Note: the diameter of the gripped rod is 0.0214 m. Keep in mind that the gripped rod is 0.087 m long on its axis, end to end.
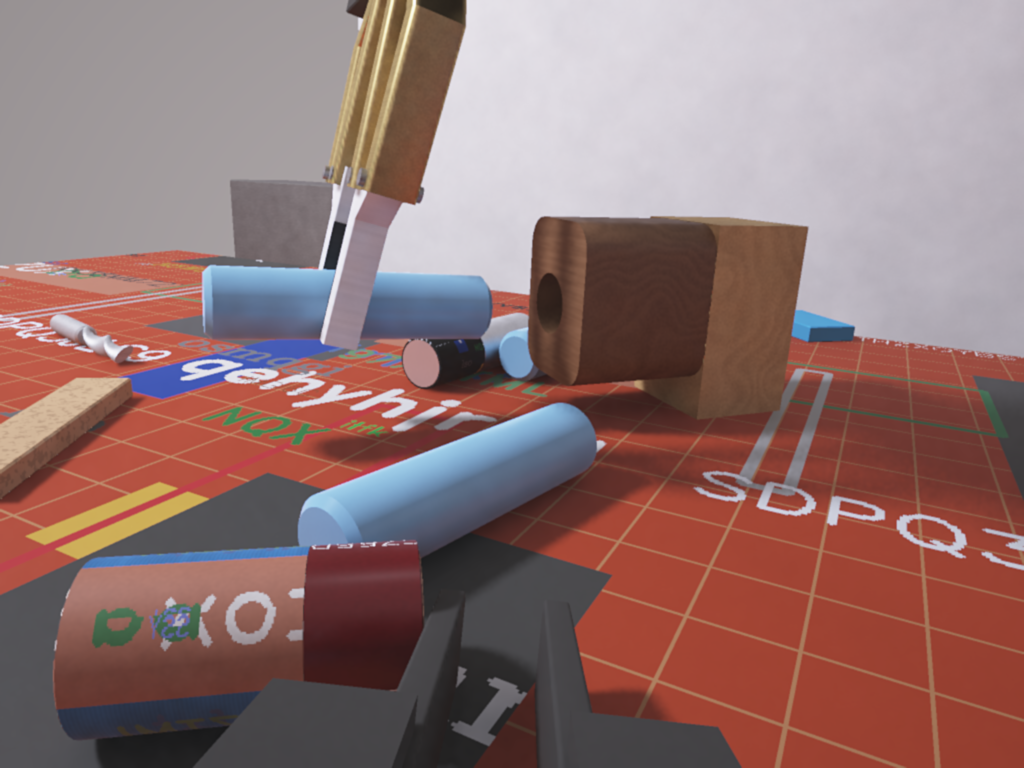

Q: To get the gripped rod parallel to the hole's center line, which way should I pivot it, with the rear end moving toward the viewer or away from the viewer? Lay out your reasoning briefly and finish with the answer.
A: Tip at (482, 307)
50 mm back along its center line: (333, 304)
If it were straight, that would be at (332, 312)
The difference has a component of 1.0 px toward the viewer
At about 0.47 px/mm, that's 1.0 / 0.47 = 2.1 mm
Its rear end leans asin(2.1 / 50) = 2° that way, so its tip points away from the viewer
Answer: Away

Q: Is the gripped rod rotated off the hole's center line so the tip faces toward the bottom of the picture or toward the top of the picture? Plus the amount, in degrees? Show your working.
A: Tip at (482, 307)
50 mm back along its center line: (333, 304)
If it were straight, that would be at (332, 312)
The difference has a component of 7.5 px toward the top of the picture
At about 3.23 px/mm, that's 7.5 / 3.23 = 2.3 mm
Its rear end leans asin(2.3 / 50) = 3° that way, so its tip points toward the bottom of the picture
Answer: Down, 3°

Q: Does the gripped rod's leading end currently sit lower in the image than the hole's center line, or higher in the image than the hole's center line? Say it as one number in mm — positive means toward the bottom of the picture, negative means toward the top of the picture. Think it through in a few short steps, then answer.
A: Tip at (482, 307), hole at (549, 303)
Gap along the axis ≈ 26.1 mm
Pushed straight in, it lands at (552, 304)
Its miss has a component of 1.6 px toward the bottom of the picture
Scale that way ≈ 2.84 px/mm
Offset = 1.6 / 2.84 = 0.6 mm
Answer: 0.6
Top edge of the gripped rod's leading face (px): (482, 281)
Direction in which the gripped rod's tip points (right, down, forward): [0.91, -0.03, 0.42]
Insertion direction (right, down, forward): [0.93, -0.07, 0.37]
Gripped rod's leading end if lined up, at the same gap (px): (480, 305)
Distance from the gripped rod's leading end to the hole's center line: 2.7 mm
